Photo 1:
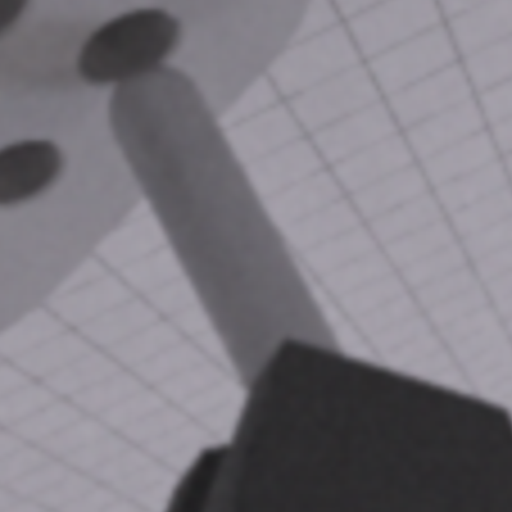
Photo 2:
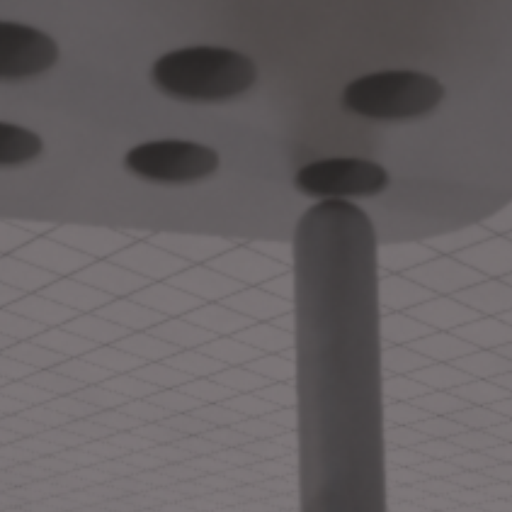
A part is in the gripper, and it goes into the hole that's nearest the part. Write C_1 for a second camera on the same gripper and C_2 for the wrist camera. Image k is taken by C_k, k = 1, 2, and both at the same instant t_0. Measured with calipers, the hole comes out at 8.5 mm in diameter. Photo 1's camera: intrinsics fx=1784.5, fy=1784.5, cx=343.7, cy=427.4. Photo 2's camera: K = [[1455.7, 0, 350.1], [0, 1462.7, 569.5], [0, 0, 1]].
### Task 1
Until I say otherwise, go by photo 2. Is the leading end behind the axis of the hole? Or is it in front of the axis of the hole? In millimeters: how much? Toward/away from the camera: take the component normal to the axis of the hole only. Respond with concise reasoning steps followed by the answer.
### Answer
Photo 2: leading end at (333, 203), hole at (341, 180)
Photo 1: leading end at (138, 77), hole at (130, 49)
Let g be the gap along the axis, d the offset away from photo 2's camera, and s the offset to the right in photo 2
s ≈ -0.9 mm
In photo 2 it looks 2.1 mm out along the axis: 0.91 g + 0.42 d = 2.1
In photo 1 it looks -0.5 mm across the axis (right is positive): 0.75 d + 0.67 s = -0.5
Solving: g = 2.2 mm, d = 0.1 mm
Answer: 0.1 mm behind
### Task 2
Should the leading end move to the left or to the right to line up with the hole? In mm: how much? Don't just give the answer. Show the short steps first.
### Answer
Leading end at (333, 203), hole at (341, 180)
Gap along the axis ≈ 2.2 mm
Pushed straight in, it lands at (332, 181)
Its miss has a component of 9.1 px to the left
Scale that way ≈ 10.58 px/mm
Offset = 9.1 / 10.58 = 0.9 mm
Answer: 0.9 mm right
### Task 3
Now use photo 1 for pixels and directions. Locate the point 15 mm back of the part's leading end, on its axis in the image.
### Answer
(215, 221)
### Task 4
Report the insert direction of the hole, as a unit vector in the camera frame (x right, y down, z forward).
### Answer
[-0.44, -0.82, 0.37]
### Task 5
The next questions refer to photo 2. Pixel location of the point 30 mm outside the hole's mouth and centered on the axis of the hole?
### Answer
(351, 491)
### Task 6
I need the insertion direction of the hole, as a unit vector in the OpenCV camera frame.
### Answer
[-0.03, -0.98, 0.17]
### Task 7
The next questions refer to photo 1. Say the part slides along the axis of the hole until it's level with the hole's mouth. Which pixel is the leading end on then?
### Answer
(127, 57)
